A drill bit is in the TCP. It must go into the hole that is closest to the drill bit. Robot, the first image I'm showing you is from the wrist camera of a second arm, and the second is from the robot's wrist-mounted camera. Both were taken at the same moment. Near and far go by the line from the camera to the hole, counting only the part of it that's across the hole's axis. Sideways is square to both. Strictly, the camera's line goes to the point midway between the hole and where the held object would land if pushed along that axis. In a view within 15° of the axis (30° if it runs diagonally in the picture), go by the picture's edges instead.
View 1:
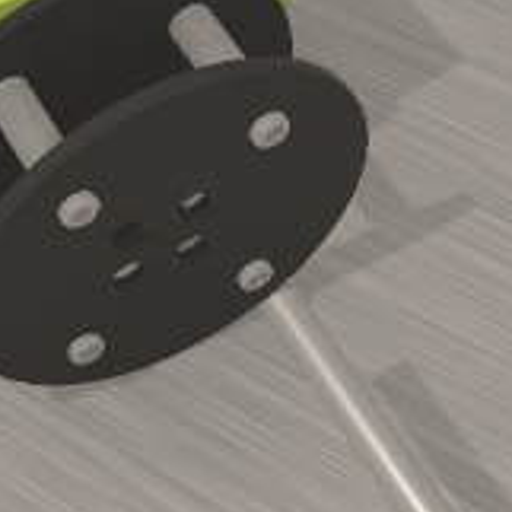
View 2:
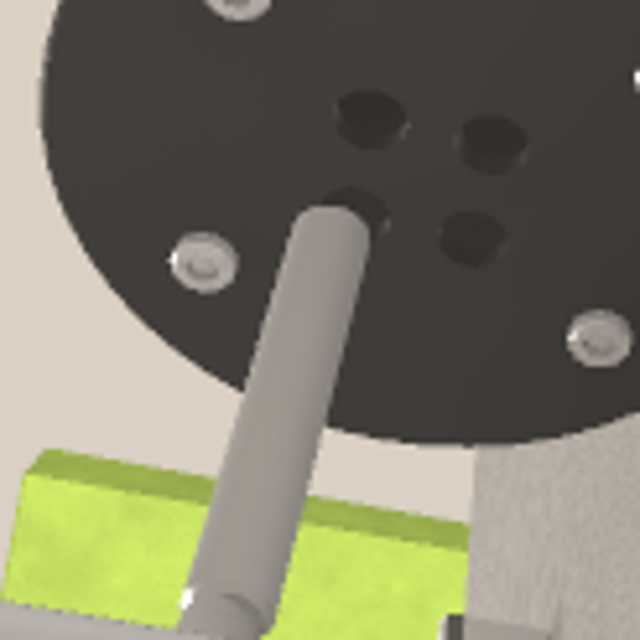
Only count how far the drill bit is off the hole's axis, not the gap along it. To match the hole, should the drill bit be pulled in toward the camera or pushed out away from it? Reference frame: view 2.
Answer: Pushed out

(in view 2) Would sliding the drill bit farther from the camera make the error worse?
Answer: No
